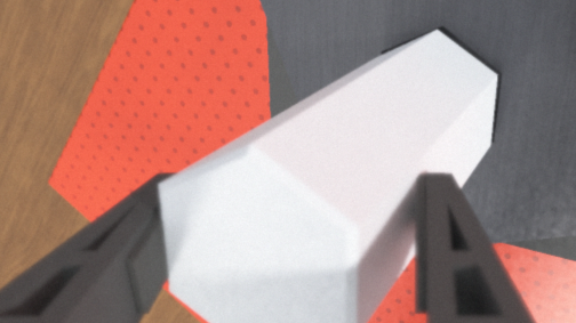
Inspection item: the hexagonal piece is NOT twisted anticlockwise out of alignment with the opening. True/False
False
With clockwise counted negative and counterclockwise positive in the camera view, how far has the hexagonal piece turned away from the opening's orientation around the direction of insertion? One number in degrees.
+2°
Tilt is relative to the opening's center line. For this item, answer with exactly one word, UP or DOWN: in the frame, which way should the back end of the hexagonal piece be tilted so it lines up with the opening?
DOWN
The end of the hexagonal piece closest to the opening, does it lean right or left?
It leans left.
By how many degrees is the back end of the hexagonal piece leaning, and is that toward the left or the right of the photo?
2°, toward the right.
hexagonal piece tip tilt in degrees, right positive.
-2
